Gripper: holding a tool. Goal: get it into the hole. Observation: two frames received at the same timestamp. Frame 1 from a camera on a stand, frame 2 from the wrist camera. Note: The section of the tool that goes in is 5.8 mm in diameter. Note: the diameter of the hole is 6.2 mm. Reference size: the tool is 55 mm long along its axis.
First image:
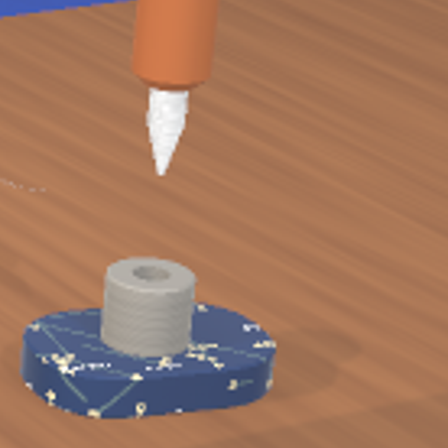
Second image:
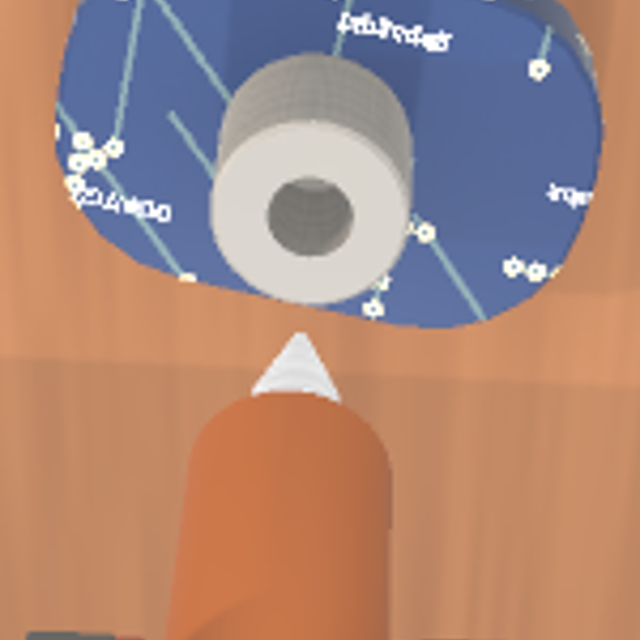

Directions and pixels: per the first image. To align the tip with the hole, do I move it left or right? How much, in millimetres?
0.0 mm
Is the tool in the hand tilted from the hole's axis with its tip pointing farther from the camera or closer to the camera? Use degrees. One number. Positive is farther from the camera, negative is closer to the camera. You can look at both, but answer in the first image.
0
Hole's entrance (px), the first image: (151, 273)
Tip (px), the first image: (160, 174)
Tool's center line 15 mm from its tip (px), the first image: (169, 84)
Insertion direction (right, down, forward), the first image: [-0.02, 0.92, 0.40]
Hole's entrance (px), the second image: (310, 217)
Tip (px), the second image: (300, 337)
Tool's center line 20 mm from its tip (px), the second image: (287, 505)
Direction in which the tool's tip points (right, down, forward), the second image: [0.01, -0.66, 0.76]
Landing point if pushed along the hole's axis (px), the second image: (309, 217)
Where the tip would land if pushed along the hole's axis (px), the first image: (150, 273)
